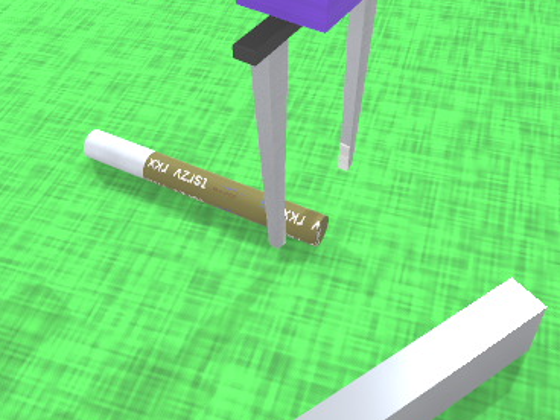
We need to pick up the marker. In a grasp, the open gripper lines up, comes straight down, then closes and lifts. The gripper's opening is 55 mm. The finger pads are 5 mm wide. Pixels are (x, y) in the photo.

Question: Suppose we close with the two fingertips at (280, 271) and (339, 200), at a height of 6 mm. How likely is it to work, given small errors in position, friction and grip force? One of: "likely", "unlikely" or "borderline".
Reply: likely
